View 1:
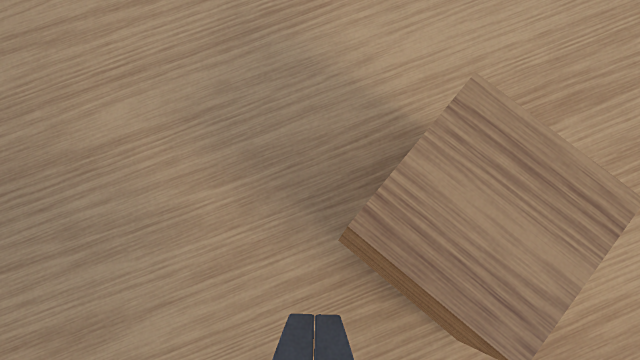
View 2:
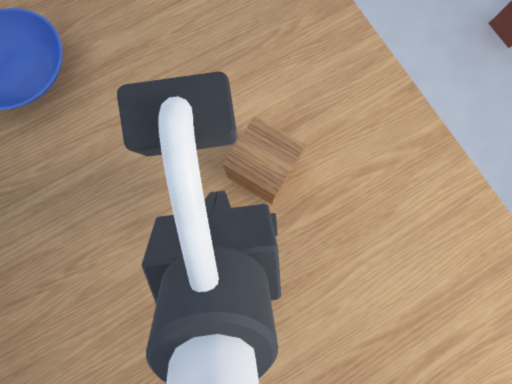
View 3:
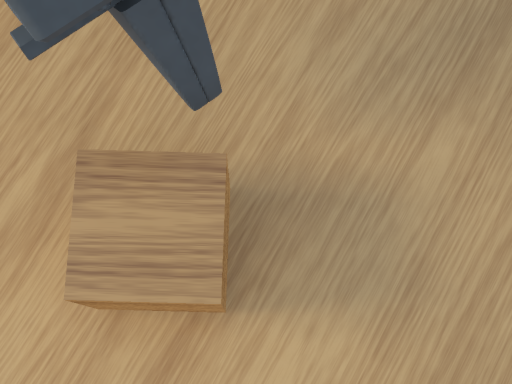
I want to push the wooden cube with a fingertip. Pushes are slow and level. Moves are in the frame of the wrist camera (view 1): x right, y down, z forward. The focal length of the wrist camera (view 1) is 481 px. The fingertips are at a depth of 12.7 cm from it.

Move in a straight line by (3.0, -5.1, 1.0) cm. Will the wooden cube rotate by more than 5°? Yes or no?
Yes

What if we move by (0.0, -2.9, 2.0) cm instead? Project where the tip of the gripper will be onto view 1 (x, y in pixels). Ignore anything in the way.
(315, 205)

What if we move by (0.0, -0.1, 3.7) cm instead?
(315, 285)
